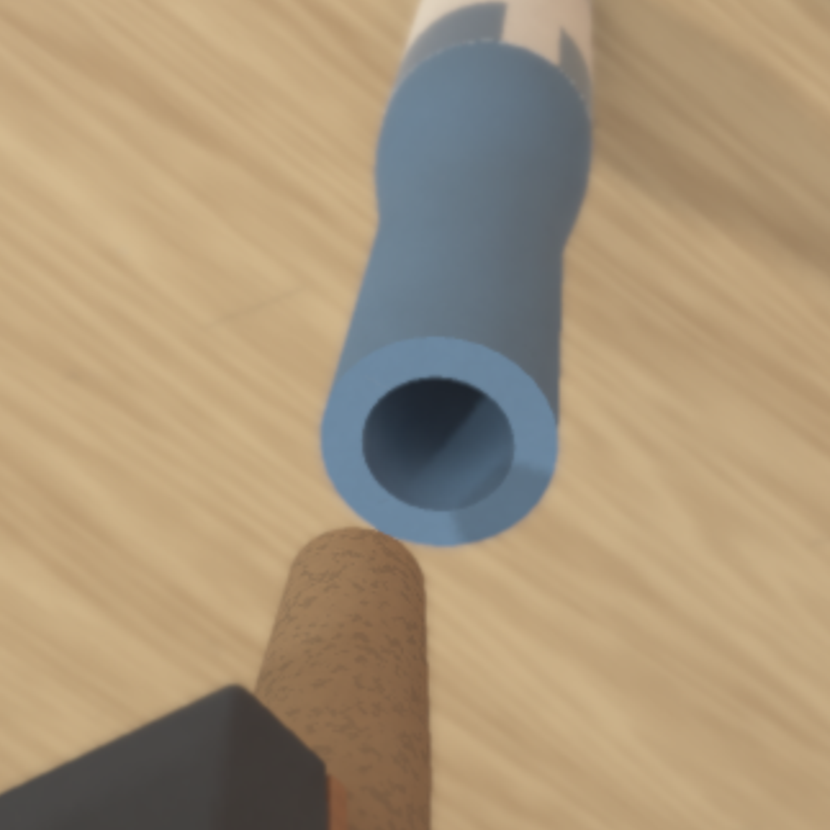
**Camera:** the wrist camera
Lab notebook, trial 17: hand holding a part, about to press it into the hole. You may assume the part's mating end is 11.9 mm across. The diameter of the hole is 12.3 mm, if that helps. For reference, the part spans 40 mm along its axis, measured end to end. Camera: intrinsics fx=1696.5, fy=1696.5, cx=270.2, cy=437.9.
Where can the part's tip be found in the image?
(356, 585)

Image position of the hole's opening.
(437, 445)

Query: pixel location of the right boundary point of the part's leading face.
(424, 597)

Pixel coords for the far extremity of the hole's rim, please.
(425, 509)

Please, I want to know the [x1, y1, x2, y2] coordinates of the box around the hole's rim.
[361, 376, 514, 511]

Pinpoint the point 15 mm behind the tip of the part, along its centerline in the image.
(339, 719)

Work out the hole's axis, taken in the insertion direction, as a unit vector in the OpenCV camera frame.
[0.16, -0.47, 0.87]

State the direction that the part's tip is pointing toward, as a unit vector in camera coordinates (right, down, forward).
[0.11, -0.48, 0.87]

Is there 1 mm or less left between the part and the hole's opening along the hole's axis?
no

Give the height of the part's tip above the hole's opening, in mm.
21.5

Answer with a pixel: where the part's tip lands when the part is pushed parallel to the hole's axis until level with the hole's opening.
(387, 440)

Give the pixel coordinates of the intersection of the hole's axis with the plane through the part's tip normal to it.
(414, 591)

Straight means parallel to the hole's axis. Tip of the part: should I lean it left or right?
Right.

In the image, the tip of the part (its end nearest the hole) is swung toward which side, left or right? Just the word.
left

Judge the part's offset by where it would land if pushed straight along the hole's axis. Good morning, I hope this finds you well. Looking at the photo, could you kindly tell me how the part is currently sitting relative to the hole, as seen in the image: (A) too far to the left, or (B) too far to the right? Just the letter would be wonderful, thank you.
A

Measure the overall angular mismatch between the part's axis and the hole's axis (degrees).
3
